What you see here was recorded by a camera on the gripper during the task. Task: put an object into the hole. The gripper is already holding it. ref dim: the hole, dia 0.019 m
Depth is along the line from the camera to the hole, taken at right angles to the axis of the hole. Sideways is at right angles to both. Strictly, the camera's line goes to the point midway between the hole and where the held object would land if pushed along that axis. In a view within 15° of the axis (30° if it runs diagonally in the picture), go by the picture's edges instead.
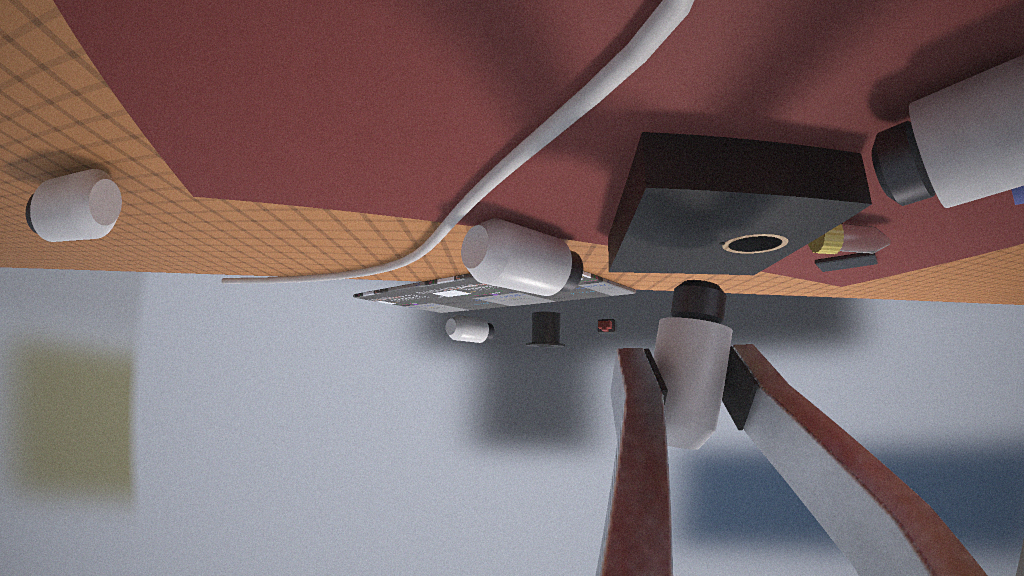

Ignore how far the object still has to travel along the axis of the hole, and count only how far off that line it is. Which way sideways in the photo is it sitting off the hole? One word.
left

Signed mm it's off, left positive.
19.6 mm

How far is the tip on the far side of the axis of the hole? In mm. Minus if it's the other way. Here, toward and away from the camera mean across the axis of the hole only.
1.6

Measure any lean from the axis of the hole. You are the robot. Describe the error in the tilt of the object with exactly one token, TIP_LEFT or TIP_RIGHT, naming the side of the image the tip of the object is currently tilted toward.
TIP_RIGHT

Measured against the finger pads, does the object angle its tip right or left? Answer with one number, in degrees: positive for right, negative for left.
12

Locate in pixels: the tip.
[701, 285]

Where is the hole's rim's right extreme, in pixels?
[782, 242]

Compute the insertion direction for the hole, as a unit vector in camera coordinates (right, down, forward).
[0.03, -0.98, 0.19]

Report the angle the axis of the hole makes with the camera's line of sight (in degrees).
75°

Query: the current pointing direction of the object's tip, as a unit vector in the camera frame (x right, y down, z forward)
[0.21, -0.96, 0.17]

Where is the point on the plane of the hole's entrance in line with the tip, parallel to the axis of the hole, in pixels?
[699, 249]
